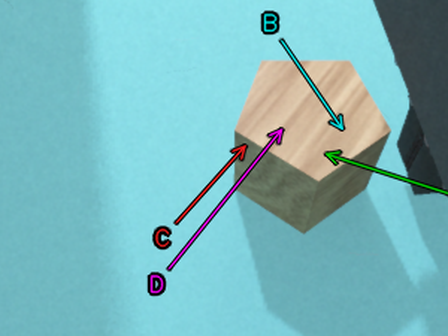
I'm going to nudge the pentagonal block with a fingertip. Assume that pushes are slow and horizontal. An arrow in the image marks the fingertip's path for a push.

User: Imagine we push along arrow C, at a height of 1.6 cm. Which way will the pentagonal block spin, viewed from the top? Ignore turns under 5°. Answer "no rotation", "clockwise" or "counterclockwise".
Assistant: clockwise
